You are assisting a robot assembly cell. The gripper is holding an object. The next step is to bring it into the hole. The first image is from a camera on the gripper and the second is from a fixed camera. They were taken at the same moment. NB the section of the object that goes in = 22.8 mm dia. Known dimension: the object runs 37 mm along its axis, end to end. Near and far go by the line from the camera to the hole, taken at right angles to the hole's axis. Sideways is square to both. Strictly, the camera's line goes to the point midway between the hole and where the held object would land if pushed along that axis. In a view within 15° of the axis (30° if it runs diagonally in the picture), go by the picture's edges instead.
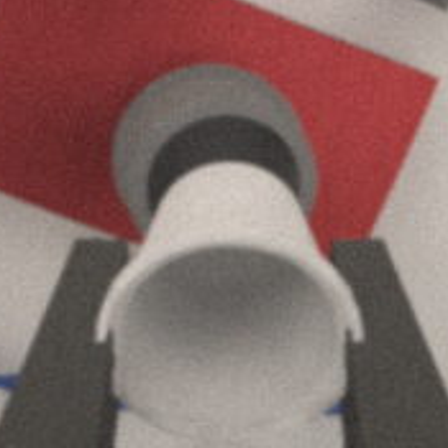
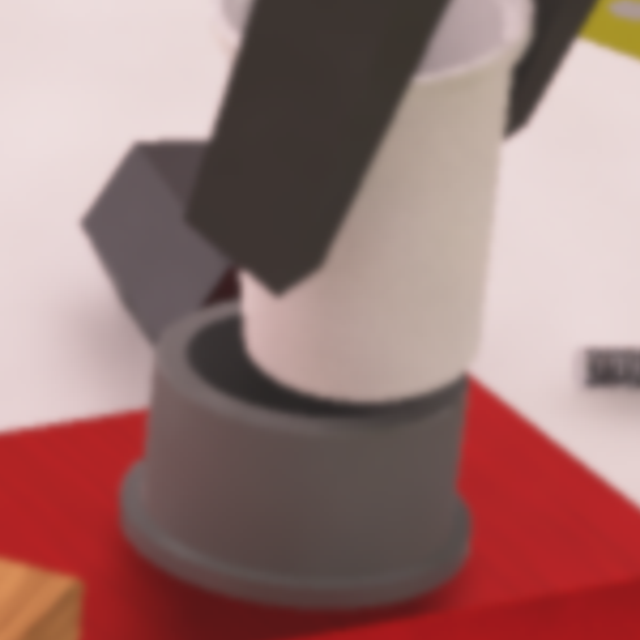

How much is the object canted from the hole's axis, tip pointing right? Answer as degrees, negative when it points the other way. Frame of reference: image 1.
9

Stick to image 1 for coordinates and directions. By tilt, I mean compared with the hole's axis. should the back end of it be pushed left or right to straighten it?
right

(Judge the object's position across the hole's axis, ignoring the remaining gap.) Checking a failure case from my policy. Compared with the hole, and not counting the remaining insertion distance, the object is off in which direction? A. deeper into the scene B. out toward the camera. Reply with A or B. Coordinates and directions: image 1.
A

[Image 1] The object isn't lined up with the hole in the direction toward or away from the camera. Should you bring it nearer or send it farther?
Nearer
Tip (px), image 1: (229, 229)
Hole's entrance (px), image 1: (224, 188)
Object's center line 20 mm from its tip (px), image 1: (229, 285)
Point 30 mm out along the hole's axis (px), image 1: (260, 263)
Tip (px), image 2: (363, 336)
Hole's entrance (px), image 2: (312, 363)
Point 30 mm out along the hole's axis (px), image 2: (344, 78)
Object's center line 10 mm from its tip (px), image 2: (365, 248)
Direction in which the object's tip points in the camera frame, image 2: [-0.02, 0.82, 0.57]
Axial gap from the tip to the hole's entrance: 5 mm
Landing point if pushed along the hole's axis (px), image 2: (358, 380)
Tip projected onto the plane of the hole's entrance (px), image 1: (224, 219)

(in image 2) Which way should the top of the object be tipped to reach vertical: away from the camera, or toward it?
away
